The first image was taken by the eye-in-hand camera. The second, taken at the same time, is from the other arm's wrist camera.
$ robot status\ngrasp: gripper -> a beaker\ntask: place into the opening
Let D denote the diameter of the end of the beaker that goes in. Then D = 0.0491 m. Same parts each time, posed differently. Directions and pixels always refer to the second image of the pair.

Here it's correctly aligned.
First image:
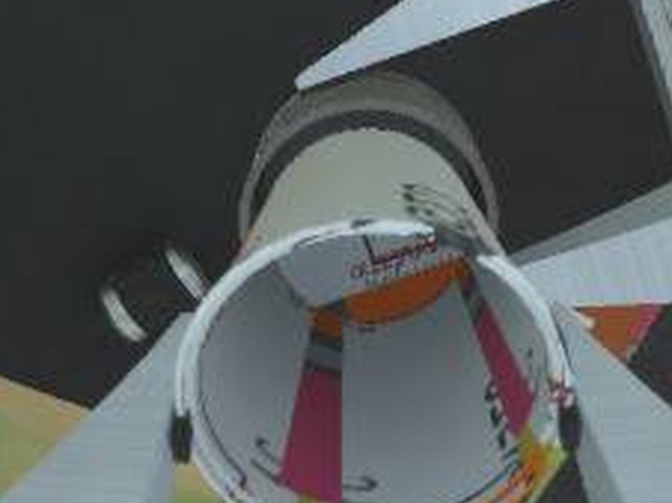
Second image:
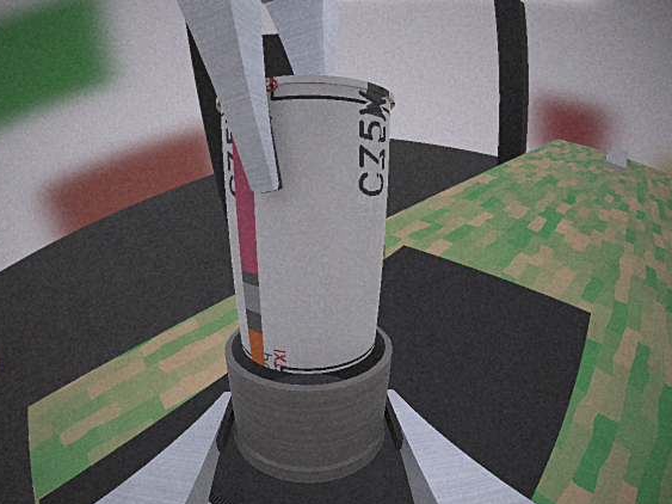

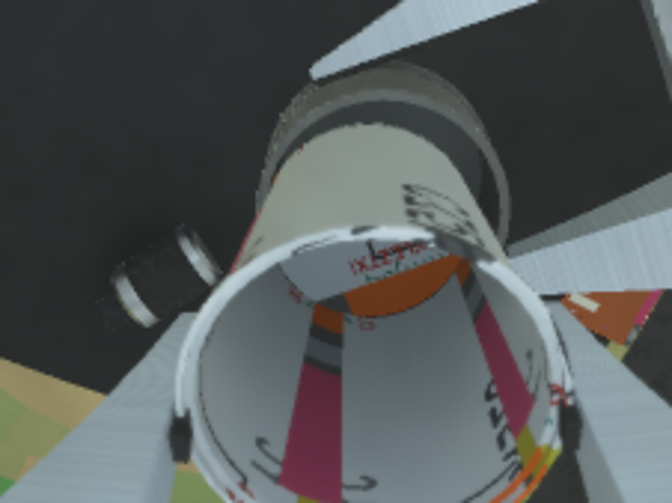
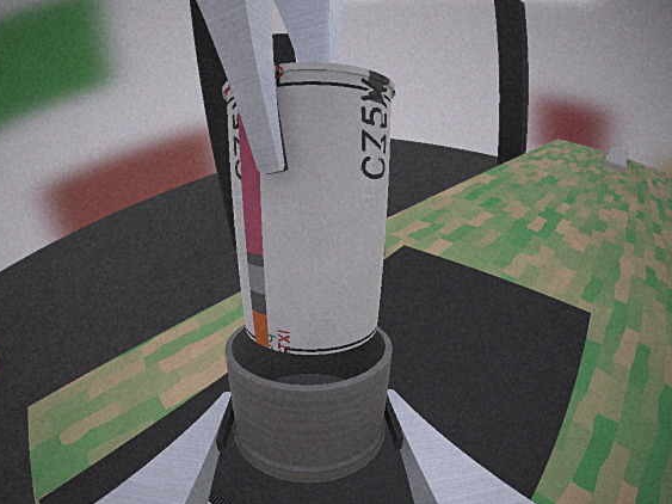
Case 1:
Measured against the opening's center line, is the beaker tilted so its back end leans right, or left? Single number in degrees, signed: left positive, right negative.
0.0

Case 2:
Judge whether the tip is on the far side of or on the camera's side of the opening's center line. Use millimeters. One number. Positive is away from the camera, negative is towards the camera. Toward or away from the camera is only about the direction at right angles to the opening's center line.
3.5

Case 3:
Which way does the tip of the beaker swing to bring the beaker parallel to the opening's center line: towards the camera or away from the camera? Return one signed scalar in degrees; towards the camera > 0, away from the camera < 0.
0.0

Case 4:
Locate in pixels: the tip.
(311, 322)

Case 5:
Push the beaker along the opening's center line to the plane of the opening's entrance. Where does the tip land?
(311, 336)

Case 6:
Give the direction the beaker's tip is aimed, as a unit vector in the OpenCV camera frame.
[0.01, 0.95, 0.32]

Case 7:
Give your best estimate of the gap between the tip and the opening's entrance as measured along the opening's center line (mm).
6.2 mm

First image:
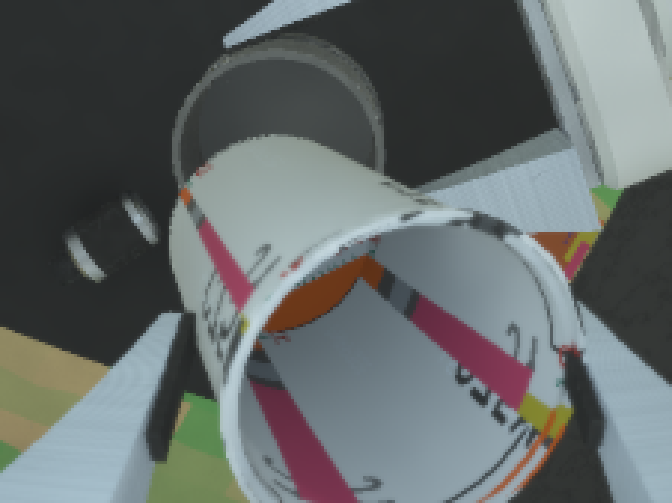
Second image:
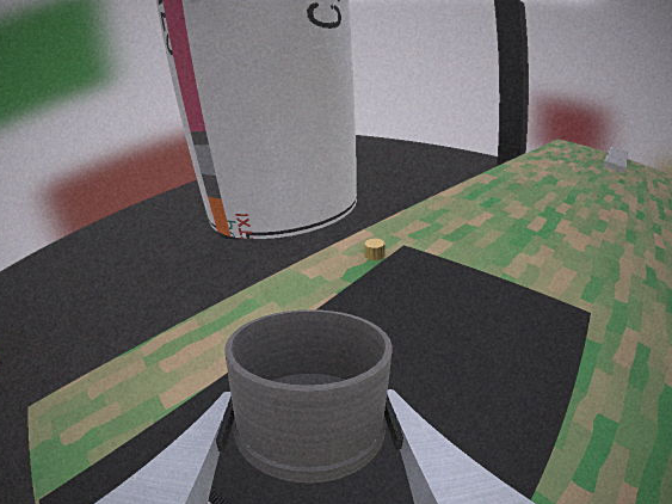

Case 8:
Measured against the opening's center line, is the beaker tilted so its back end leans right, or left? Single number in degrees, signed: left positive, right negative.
6.1

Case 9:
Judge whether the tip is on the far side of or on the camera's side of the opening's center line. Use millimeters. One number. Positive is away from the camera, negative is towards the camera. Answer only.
0.8

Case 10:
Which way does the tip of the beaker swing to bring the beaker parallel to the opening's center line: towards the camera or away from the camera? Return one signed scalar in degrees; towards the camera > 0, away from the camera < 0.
17.6

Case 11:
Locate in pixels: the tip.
(282, 203)

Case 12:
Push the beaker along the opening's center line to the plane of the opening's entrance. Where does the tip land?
(286, 340)

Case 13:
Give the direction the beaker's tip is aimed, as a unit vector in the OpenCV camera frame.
[0.10, 0.80, 0.59]

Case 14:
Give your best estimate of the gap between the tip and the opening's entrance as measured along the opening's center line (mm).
50.2 mm
